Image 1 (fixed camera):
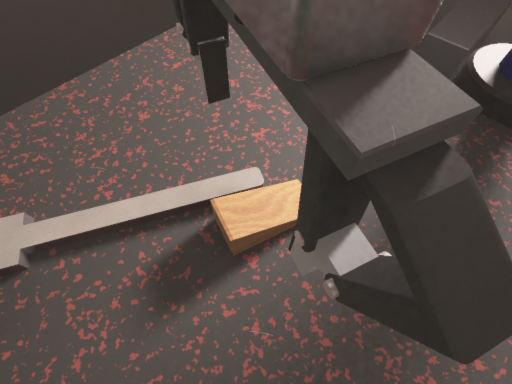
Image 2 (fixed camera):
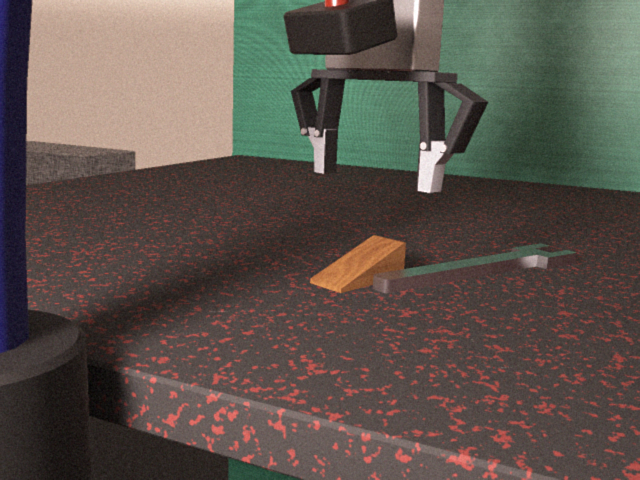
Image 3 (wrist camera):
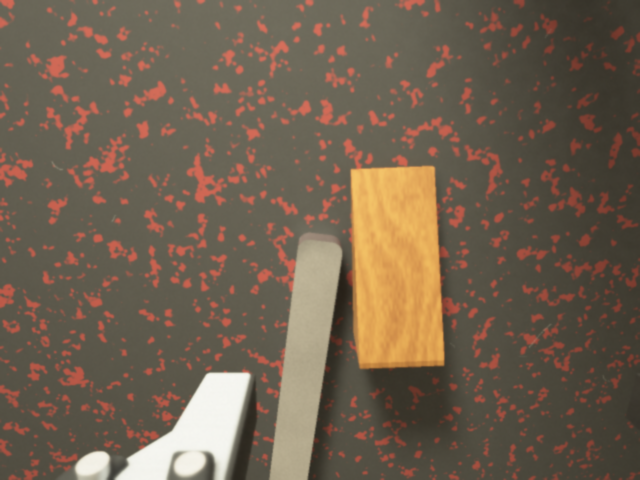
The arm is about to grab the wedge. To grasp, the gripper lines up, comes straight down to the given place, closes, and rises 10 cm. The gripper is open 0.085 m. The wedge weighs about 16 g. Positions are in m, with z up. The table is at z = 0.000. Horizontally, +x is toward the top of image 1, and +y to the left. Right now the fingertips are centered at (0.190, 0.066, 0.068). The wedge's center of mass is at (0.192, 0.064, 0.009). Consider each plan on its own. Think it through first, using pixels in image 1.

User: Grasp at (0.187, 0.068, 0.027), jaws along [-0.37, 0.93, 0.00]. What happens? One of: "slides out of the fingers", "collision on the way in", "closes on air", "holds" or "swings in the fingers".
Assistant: Open fingertips: (176, 234) and (316, 186)
Their height above the table: 0.027 m
Way in: clear.
Between the pads: nothing. They close 0.002 m short of it.
Answer: closes on air

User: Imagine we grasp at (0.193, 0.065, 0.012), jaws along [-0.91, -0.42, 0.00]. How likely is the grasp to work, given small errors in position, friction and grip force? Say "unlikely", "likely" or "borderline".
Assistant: Open fingertips: (229, 162) and (287, 274)
Their height above the table: 0.012 m
Way in: clear.
The fingers overlap it by 0.008 m from their tips.
Width at the pads: 0.028 m
Once gripped, the pads press on it head-on.
Weight: about 16 g
Center of mass: (256, 215), 0.001 m horizontally from the middle of where it's gripped
The pads can hold that.
Answer: likely

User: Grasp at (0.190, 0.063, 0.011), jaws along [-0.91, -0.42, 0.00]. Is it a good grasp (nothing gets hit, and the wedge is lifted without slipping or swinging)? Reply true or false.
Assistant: Open fingertips: (231, 166) and (291, 279)
Their height above the table: 0.011 m
Way in: clear.
The fingers overlap it by 0.008 m from their tips.
Width at the pads: 0.028 m
Once gripped, the pads press on it head-on.
Weight: about 16 g
Center of mass: (256, 215), 0.001 m horizontally from the middle of where it's gripped
The pads can hold that.
Answer: true

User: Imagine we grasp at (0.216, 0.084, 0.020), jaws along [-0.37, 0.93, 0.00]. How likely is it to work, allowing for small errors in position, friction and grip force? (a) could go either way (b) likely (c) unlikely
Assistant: Open fingertips: (159, 194) and (286, 154)
Their height above the table: 0.020 m
Way in: clear.
Between the pads: nothing. They close 0.010 m to the side of it.
Answer: c

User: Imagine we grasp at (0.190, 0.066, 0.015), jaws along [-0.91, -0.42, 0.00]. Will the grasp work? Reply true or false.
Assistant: Open fingertips: (227, 162) and (286, 278)
Their height above the table: 0.015 m
Way in: clear.
The fingers overlap it by 0.006 m from their tips.
Width at the pads: 0.028 m
Once gripped, the pads press on it head-on.
Weight: about 16 g
Center of mass: (256, 215), 0.003 m horizontally from the middle of where it's gripped
The pads can hold that.
Answer: true
